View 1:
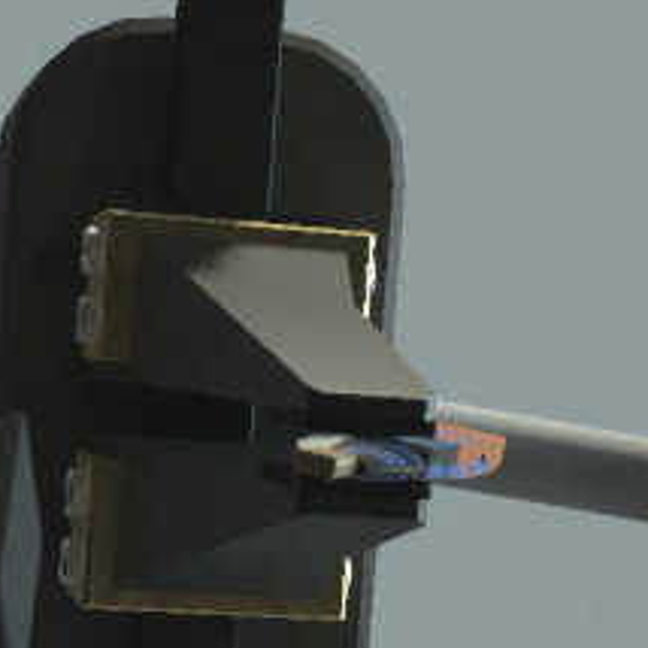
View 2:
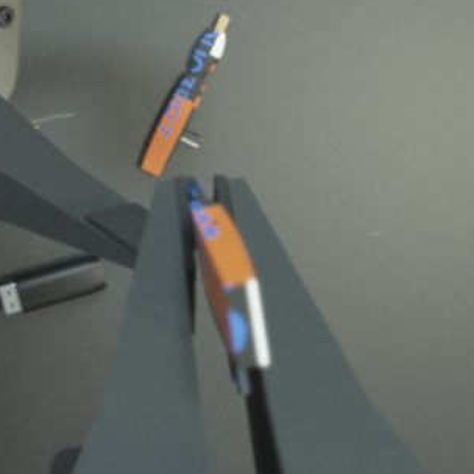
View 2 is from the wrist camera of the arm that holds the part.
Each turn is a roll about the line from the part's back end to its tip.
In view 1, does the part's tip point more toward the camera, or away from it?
toward

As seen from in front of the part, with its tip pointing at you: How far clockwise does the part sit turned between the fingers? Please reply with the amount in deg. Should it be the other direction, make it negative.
8
